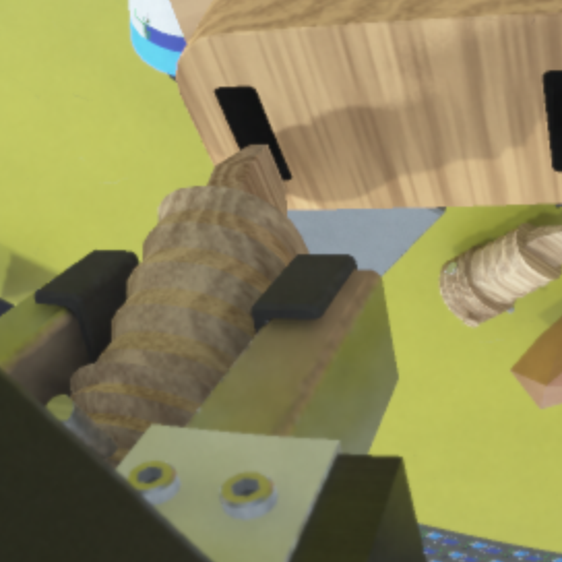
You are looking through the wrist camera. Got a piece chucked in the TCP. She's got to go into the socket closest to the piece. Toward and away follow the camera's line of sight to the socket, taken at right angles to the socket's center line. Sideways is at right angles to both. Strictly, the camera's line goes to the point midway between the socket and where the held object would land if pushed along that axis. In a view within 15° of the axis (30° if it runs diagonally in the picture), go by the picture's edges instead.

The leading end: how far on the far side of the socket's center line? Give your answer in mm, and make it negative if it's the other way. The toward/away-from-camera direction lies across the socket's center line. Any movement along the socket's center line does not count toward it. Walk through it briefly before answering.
Leading end at (267, 168), socket at (254, 136)
Gap along the axis ≈ 0.6 mm
Pushed straight in, it lands at (268, 165)
Its miss has a component of 21.4 px farther from the camera
Scale that way ≈ 4.34 px/mm
Offset = 21.4 / 4.34 = 4.9 mm
Answer: 4.9

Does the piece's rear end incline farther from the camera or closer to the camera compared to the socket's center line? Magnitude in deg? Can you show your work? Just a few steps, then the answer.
If it were straight, the piece would be seen about 51° from end-on
It's seen about 49° from end-on
Its rear end leans 51 - 49 = 2° closer to the camera, so its leading end points farther from the camera
Answer: 2 degrees closer

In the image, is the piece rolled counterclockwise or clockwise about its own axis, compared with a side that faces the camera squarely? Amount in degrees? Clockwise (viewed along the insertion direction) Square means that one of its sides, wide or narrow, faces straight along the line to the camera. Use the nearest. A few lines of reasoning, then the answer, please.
Across its leading end, its midline runs from (258, 168) to (277, 168)
Square to the camera, that would run from (258, 164) to (277, 172)
So it's rolled about 33° counterclockwise
Answer: 33 degrees counterclockwise
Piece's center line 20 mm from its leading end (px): (231, 273)
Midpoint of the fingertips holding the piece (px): (226, 319)
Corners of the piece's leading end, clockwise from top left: (248, 145), (267, 144), (286, 190), (268, 190)
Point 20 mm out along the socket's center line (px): (214, 243)
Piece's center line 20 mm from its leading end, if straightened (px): (232, 275)
